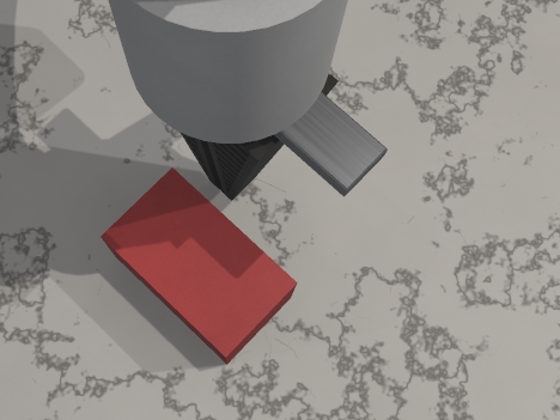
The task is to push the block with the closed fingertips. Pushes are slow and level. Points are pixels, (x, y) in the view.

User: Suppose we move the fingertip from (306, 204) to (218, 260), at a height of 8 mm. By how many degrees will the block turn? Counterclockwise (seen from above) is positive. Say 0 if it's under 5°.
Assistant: 0
